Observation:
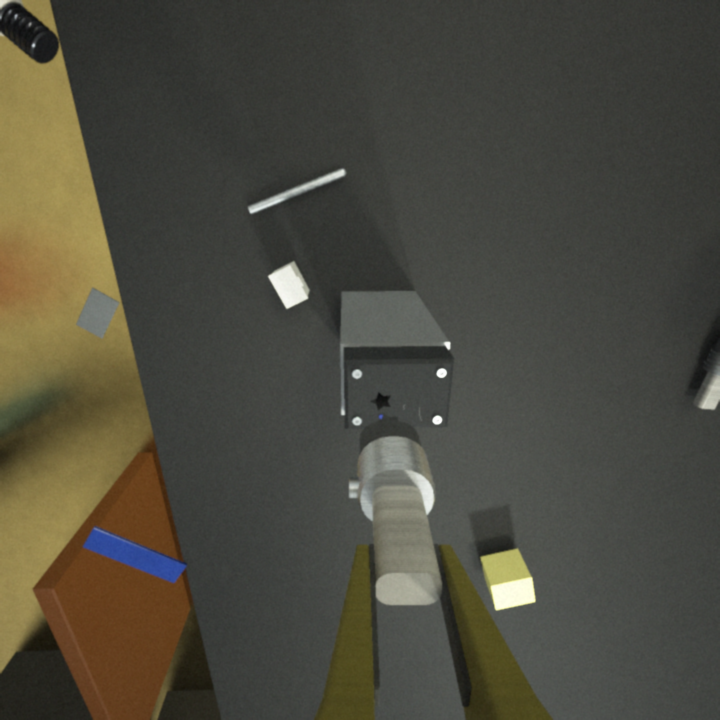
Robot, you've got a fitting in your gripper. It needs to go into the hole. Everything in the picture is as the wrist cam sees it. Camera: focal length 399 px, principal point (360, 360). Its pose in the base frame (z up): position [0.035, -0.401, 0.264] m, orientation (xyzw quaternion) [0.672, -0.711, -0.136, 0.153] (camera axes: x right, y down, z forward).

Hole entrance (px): (381, 401)
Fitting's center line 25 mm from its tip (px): (392, 461)
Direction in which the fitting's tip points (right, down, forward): [0.00, -0.34, 0.94]
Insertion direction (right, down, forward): [-0.04, -0.40, 0.92]
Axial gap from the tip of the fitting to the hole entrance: 23 mm
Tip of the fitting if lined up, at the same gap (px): (386, 430)
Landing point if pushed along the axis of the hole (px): (381, 393)
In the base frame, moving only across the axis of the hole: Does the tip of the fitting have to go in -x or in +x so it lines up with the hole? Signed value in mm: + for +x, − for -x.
-4
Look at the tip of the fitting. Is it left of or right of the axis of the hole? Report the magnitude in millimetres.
1 mm right
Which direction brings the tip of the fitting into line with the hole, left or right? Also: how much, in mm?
1 mm left
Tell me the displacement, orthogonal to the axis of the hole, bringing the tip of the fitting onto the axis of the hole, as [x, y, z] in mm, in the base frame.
[-3.7, 0.2, 0.0]
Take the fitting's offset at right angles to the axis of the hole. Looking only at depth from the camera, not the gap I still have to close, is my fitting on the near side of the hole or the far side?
It's on the near side.
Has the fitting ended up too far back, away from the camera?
No
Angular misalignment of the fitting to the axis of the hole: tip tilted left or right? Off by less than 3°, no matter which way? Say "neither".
neither
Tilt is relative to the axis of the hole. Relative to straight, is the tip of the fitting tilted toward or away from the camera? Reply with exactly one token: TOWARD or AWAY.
AWAY
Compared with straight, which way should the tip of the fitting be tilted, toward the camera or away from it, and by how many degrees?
Toward the camera, 4°
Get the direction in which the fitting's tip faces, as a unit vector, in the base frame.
[-0.06, -0.03, -1.00]
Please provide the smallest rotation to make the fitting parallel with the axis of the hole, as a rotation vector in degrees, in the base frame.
[2, -4, 0]
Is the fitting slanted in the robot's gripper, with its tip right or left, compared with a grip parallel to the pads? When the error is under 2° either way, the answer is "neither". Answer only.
neither
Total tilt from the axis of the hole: 4°
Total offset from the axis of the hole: 4 mm
